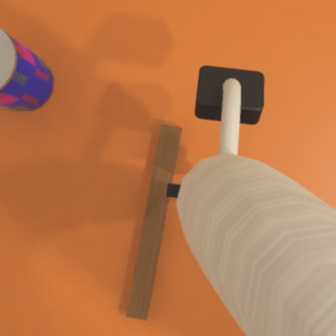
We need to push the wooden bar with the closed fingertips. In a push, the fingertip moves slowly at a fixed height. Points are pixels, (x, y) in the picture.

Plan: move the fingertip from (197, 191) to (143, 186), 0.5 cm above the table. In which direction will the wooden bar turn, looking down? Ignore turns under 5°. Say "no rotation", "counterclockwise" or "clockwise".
counterclockwise
